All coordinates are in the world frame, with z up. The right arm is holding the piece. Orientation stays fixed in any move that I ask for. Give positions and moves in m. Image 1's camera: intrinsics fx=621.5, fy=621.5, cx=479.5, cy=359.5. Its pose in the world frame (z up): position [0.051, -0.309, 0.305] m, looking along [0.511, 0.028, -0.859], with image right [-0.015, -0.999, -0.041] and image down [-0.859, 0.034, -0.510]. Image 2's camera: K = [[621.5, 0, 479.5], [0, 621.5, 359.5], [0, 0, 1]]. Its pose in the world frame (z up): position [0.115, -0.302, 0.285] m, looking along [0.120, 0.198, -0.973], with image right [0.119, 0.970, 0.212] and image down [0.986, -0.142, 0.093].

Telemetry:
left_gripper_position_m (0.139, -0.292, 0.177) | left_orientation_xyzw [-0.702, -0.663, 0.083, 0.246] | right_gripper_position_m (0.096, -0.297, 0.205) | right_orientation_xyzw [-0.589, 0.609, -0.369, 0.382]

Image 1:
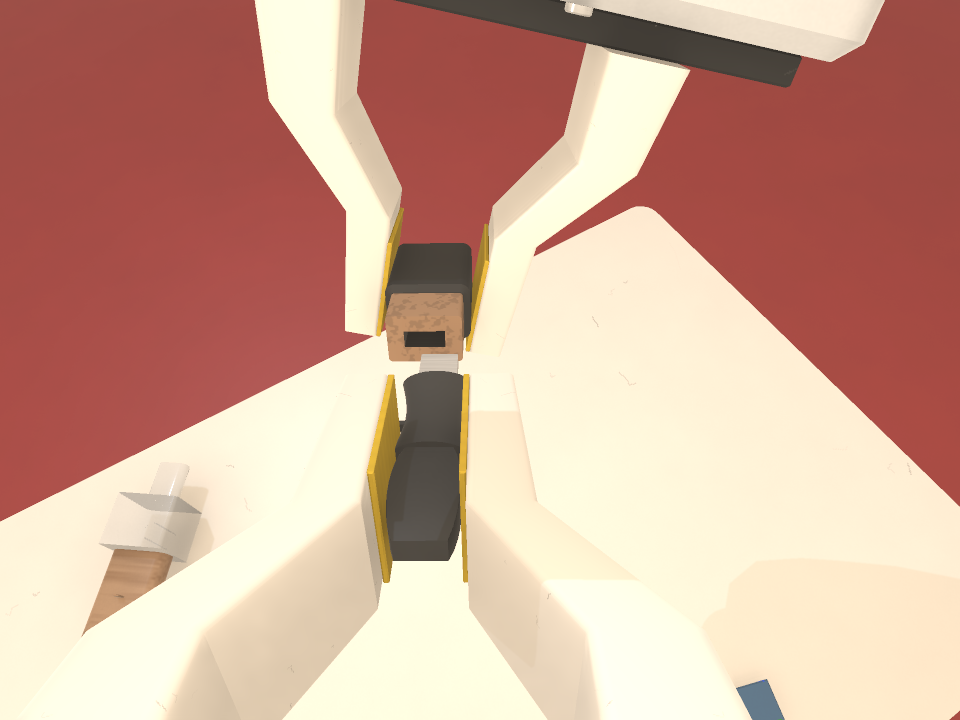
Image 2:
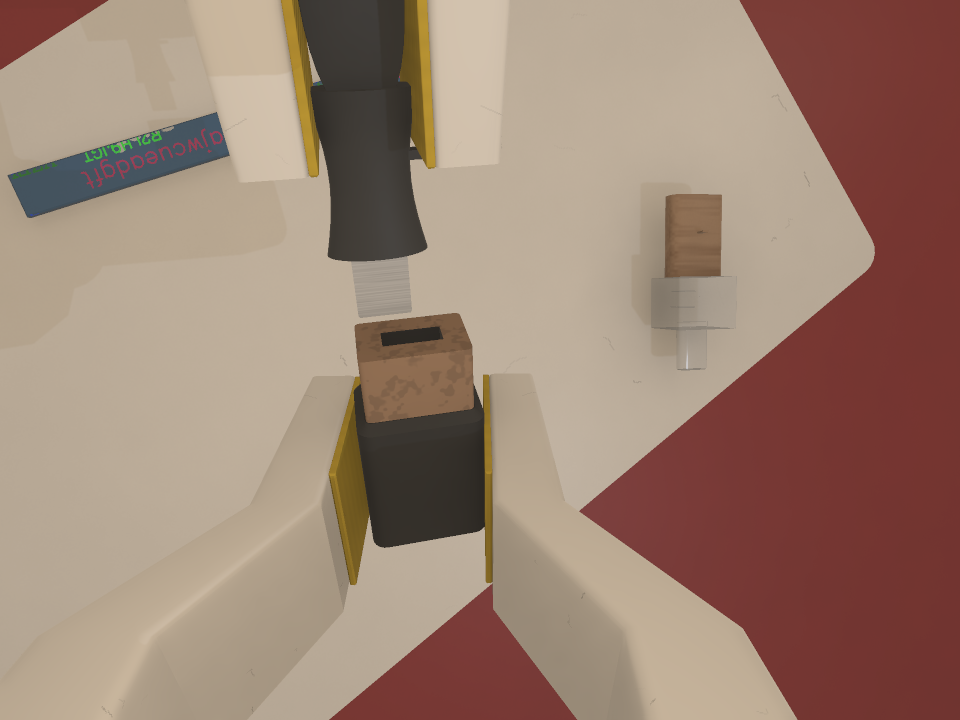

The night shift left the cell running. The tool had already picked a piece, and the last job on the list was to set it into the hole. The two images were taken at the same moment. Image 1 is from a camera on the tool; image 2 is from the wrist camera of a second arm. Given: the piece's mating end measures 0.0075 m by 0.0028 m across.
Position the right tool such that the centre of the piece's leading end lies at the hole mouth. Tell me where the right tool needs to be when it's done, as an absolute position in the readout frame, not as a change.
(0.100, -0.294, 0.207)

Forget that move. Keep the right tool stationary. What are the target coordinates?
(0.096, -0.297, 0.205)

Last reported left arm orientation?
[-0.702, -0.663, 0.083, 0.246]
